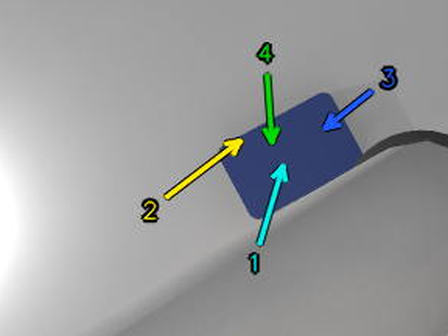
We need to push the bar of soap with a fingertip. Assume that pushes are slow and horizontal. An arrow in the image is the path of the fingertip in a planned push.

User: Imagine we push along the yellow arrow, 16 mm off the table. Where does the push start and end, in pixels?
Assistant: From [166, 196] to [239, 141]

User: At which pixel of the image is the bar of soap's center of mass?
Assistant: [292, 155]

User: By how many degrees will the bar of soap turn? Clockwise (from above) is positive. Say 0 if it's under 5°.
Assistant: 14
